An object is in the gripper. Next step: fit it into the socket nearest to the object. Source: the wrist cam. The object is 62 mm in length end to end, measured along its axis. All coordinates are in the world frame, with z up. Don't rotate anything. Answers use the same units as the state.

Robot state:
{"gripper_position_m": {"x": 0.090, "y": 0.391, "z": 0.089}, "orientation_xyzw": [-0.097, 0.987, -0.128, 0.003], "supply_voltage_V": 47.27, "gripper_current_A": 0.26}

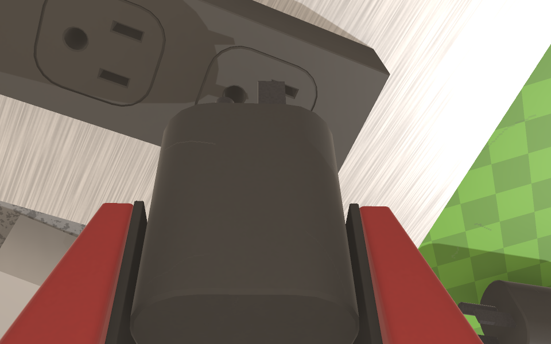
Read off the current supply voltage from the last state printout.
47.27 V
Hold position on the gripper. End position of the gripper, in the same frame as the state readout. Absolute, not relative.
{"x": 0.090, "y": 0.391, "z": 0.089}
